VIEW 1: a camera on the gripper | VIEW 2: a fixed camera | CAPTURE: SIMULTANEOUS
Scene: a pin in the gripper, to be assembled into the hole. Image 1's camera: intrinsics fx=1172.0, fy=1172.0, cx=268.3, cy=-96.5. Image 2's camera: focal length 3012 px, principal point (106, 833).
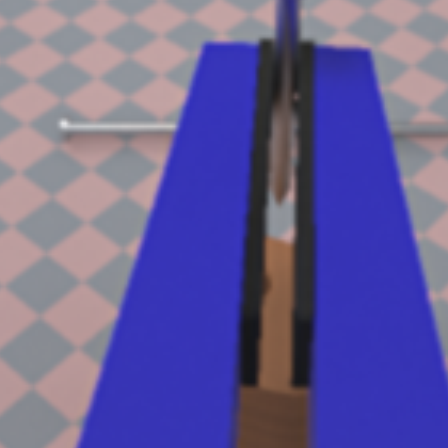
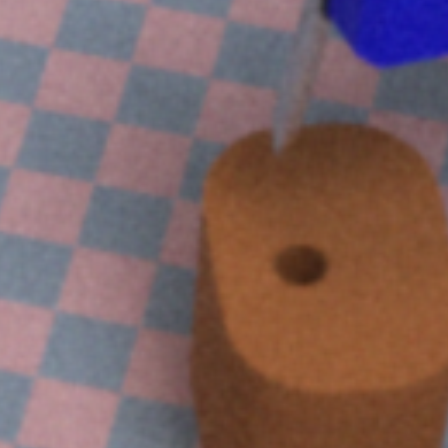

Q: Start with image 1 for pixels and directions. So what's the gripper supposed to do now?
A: Swing the pin's rear end 9° to the far side, pivoting on its leading end. Move the pin 3.1 mm left and 1.9 mm to the near side. Then slide it straight in.
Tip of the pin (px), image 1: (279, 205)
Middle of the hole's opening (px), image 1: (253, 281)
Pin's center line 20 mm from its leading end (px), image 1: (284, 105)
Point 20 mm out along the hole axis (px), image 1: (255, 172)
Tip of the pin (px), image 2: (277, 155)
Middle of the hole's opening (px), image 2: (300, 261)
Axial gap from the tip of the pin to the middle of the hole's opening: 12.4 mm
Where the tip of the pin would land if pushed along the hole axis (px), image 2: (267, 245)
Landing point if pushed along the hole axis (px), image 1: (277, 270)
